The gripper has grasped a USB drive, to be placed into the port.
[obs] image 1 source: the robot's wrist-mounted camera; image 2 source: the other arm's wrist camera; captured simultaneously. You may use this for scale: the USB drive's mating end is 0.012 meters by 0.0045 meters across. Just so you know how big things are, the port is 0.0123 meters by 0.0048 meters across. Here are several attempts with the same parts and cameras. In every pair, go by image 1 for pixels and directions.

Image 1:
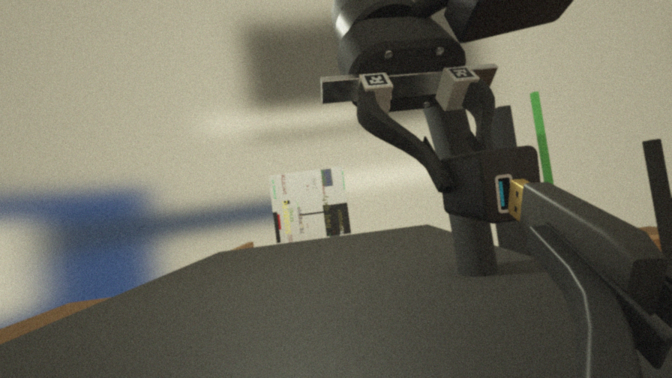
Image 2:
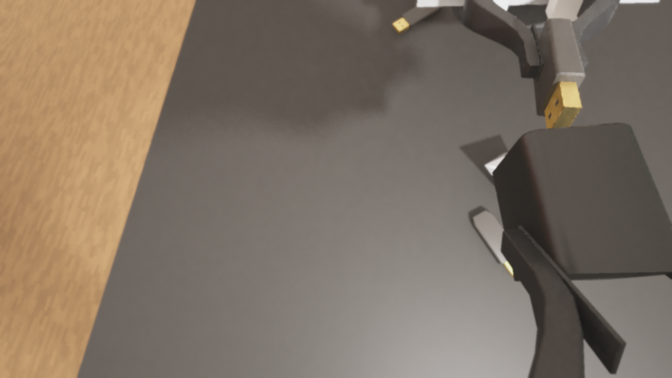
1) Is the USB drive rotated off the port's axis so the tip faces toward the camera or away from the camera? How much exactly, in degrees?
12° away
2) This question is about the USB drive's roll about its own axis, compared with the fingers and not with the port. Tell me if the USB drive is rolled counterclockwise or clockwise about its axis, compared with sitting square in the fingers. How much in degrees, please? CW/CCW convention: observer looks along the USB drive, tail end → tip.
0°
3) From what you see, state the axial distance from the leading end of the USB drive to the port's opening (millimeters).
11

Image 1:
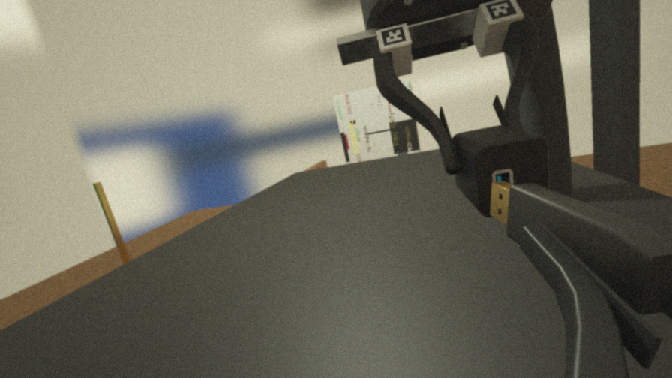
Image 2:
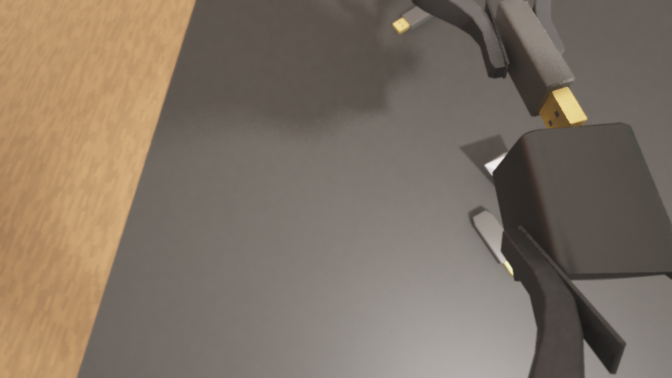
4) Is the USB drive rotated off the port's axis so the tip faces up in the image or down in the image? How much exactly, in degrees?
2° down
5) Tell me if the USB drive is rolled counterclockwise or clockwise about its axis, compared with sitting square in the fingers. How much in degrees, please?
0°
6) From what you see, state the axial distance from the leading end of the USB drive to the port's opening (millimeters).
7

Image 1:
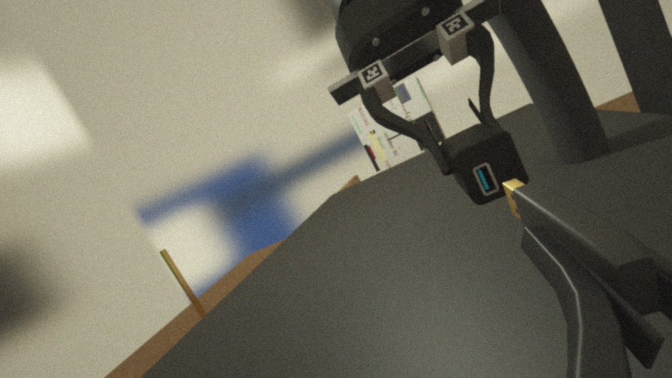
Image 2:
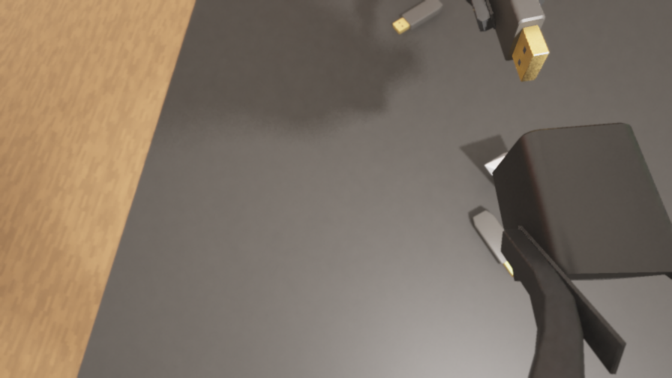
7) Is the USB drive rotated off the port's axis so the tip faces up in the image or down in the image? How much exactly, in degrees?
1° up
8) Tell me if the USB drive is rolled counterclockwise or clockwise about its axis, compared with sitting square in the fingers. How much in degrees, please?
20° counterclockwise
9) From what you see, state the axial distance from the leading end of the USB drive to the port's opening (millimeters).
30

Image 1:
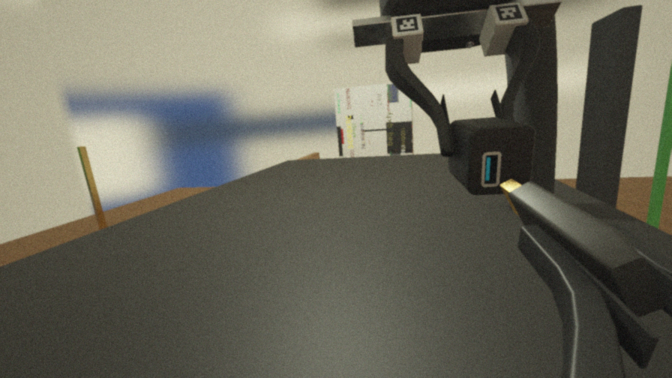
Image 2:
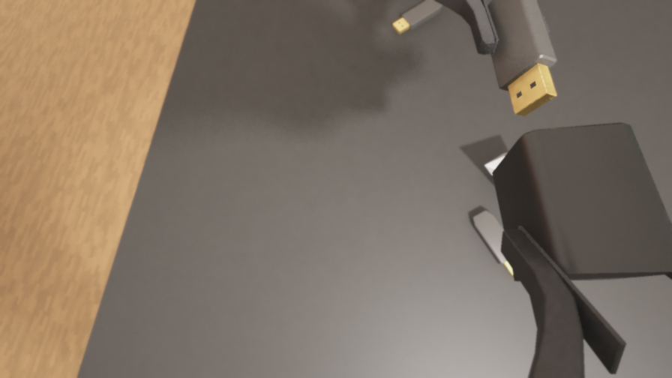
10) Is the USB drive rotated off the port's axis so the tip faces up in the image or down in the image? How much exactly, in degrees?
0°
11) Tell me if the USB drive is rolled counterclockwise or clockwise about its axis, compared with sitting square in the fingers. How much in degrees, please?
28° counterclockwise
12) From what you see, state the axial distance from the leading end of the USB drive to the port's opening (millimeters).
20
